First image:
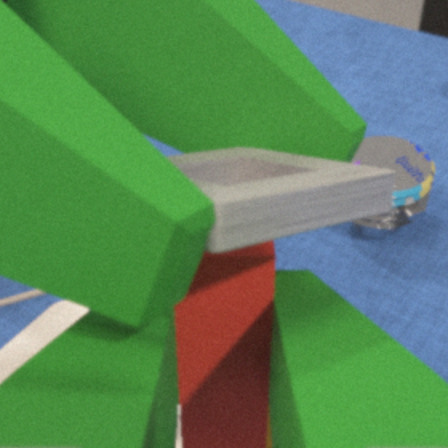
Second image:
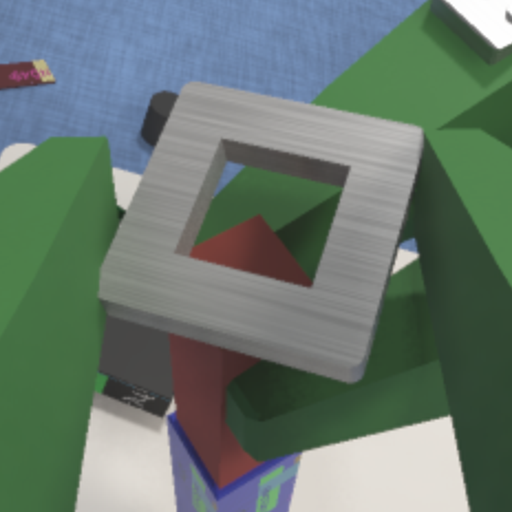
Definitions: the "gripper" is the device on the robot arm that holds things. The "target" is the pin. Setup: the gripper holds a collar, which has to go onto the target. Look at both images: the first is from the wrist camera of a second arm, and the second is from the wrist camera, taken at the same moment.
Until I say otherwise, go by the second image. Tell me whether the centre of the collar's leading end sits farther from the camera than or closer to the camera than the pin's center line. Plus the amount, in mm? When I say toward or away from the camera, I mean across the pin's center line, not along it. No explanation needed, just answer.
4.0 mm farther

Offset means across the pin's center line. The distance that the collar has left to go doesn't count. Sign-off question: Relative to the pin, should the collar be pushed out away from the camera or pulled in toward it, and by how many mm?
In toward the camera, 4.0 mm

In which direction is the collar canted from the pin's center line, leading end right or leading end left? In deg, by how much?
8 deg right

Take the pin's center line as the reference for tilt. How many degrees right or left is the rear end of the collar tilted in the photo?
8° left.

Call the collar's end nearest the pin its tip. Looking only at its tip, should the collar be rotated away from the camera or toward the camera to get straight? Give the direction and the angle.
Toward the camera, 6°

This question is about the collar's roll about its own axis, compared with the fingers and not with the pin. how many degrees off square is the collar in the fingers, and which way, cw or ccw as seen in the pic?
19° cw

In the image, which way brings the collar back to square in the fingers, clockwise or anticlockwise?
anticlockwise

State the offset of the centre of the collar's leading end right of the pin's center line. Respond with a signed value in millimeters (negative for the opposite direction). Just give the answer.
3.2

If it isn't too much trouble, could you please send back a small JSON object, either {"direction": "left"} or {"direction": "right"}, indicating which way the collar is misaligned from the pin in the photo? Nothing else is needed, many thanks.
{"direction": "right"}

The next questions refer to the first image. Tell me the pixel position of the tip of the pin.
(223, 233)

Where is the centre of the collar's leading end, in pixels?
(232, 207)

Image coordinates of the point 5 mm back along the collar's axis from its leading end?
(232, 176)

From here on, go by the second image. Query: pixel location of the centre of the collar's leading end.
(268, 230)

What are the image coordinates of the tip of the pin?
(242, 279)

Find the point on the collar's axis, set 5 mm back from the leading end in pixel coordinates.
(264, 213)

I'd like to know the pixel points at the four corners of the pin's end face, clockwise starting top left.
(162, 262), (259, 213), (323, 296), (222, 352)

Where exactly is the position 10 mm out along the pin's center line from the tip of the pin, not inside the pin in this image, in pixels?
(244, 240)

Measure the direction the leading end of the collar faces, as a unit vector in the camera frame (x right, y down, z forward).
[0.11, 0.50, 0.86]

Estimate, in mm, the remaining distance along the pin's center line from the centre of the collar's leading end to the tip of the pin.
6.8 mm

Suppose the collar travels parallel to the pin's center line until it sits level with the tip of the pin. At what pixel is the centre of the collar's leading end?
(265, 257)

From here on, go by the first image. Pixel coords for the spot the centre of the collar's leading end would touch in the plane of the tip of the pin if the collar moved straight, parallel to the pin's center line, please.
(232, 246)
